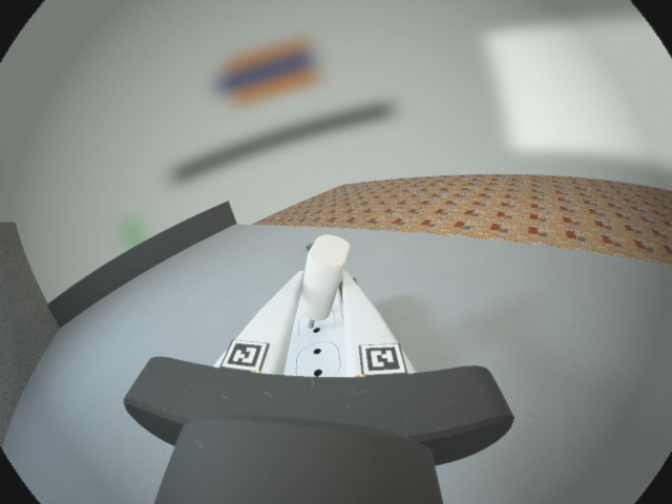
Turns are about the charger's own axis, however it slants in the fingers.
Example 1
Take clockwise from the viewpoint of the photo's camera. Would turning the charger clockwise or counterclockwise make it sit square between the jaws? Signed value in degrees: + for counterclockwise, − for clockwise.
12
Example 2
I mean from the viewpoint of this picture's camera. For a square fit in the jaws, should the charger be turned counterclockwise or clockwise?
Counterclockwise
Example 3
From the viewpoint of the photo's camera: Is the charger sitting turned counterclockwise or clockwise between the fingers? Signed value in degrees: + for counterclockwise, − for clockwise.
-12
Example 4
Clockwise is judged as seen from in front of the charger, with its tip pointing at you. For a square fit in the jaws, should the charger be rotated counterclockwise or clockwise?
Clockwise
